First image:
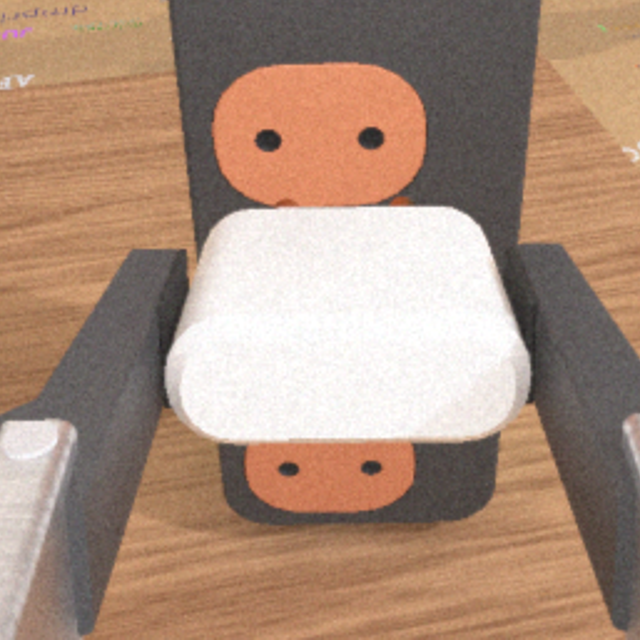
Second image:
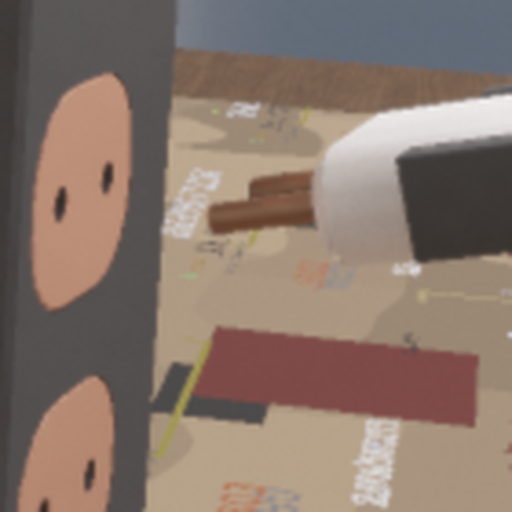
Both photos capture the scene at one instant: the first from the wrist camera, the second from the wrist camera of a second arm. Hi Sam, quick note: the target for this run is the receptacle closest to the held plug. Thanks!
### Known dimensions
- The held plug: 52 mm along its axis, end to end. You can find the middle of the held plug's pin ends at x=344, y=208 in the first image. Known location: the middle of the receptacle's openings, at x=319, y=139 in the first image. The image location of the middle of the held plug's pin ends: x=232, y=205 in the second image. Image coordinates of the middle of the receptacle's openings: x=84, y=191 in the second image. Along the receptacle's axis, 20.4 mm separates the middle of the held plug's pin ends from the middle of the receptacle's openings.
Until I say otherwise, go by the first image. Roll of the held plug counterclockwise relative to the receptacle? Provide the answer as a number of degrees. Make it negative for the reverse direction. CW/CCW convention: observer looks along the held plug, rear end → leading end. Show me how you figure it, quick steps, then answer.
Across its leading end, its midline runs from x=274, y=209 to x=414, y=207
Matched to the receptacle, that would run from x=274, y=209 to x=414, y=207
So it's rolled about 0°
Final answer: 0
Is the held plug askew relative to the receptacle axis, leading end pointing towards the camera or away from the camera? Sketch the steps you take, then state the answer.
Leading end at x=344, y=208
50 mm back along its center line: x=347, y=380
If it were straight, that would be at x=353, y=471
The difference has a component of 79.0 px towards the camera
At about 5.99 px/mm, that's 79.0 / 5.99 = 13.2 mm
Its rear end leans asin(13.2 / 50) = 15° that way, so its leading end points away from the camera
Final answer: away
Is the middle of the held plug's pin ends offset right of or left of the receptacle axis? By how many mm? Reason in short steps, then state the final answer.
Leading end at x=344, y=208, receptacle at x=319, y=139
Gap along the axis ≈ 20.4 mm
Pushed straight in, it lands at x=342, y=139
Its miss has a component of 22.4 px right
Scale that way ≈ 5.41 px/mm
Offset = 22.4 / 5.41 = 4.1 mm
Final answer: 4.1 mm right
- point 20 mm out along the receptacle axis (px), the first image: x=319, y=206
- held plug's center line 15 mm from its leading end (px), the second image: x=336, y=192
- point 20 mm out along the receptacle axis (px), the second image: x=220, y=210
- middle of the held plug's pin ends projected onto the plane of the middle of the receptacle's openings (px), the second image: x=94, y=186
